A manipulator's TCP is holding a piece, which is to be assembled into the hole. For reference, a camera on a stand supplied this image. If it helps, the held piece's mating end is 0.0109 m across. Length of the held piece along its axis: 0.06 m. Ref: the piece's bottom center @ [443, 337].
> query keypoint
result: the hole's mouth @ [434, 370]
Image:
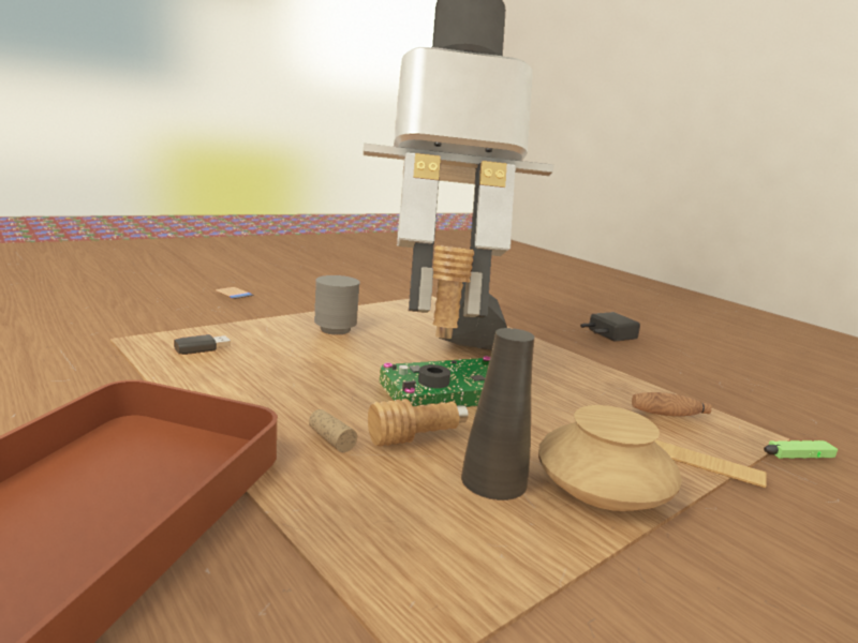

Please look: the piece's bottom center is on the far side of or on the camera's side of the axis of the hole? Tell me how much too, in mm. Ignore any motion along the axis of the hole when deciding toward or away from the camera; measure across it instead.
camera's side, 8 mm

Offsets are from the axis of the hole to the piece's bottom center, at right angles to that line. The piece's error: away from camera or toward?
Toward the camera.

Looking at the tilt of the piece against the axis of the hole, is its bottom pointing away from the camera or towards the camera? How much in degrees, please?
towards, 10°
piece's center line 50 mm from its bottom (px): [452, 263]
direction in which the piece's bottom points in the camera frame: [-0.12, 0.98, 0.13]
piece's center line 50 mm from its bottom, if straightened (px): [451, 264]
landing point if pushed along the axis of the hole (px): [439, 375]
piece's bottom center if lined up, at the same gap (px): [438, 332]
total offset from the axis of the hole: 8 mm
